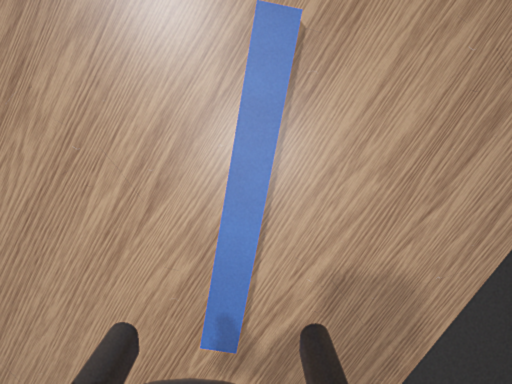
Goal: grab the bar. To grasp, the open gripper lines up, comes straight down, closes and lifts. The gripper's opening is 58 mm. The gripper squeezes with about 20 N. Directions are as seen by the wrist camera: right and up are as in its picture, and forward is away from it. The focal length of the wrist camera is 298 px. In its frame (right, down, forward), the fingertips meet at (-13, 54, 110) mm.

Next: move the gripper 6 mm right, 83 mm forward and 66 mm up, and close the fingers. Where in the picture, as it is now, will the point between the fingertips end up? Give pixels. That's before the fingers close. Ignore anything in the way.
(245, 173)

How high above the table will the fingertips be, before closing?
7 mm

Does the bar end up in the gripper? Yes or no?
Yes

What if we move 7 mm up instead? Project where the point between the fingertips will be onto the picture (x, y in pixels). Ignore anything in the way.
(220, 319)

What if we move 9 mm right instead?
(244, 339)

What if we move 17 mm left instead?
(174, 339)
